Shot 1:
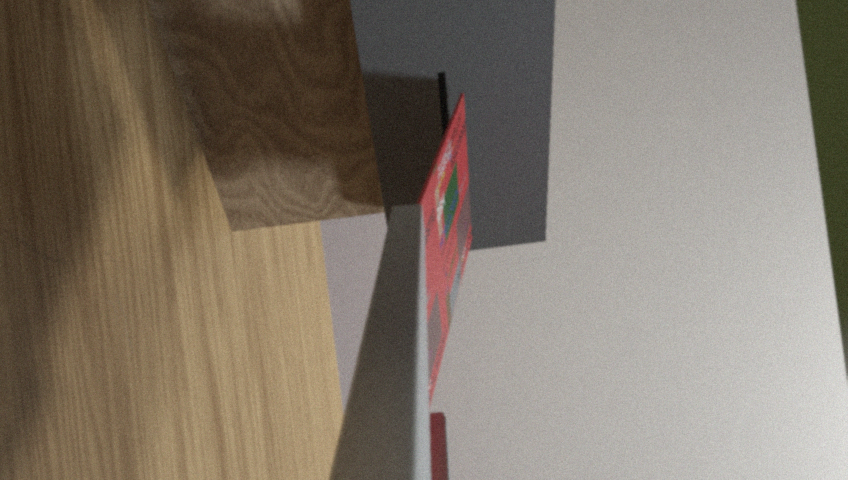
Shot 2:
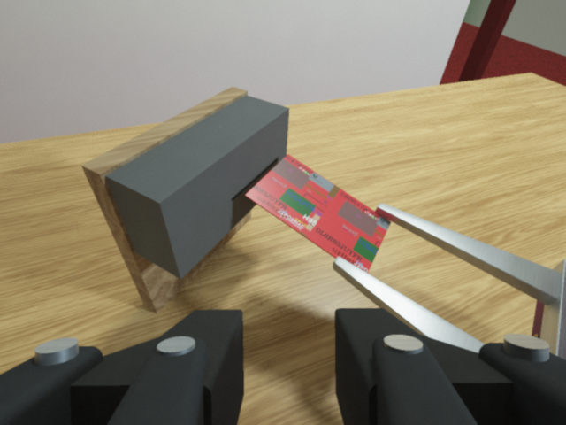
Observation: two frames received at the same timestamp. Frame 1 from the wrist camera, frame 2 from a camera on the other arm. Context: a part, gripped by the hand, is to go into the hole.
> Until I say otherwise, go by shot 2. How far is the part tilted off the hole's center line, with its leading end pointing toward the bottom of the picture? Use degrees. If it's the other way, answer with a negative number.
-12
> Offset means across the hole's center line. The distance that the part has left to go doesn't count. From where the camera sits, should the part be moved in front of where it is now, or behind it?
behind
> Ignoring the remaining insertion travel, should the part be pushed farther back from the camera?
Yes.
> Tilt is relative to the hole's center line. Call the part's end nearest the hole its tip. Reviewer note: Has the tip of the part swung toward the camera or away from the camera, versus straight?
The tip has swung 12° toward the camera.
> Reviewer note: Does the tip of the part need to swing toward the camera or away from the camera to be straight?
The tip needs to swing 12° away from the camera.
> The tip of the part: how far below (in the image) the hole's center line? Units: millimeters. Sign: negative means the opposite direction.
-6.1
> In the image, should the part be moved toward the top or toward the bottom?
Bottom
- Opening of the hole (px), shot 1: (447, 154)
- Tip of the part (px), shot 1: (466, 171)
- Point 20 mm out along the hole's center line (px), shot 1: (455, 185)
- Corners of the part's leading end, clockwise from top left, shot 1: (461, 97), (464, 97), (471, 235), (469, 234)
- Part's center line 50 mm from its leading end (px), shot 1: (436, 273)
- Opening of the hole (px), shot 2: (256, 178)
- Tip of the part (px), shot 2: (268, 173)
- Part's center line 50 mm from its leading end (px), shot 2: (331, 215)
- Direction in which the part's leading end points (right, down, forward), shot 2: [-0.82, -0.56, 0.12]
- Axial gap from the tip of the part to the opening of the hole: 7.1 mm
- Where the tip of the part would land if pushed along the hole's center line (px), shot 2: (259, 169)
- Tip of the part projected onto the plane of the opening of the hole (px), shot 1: (463, 161)
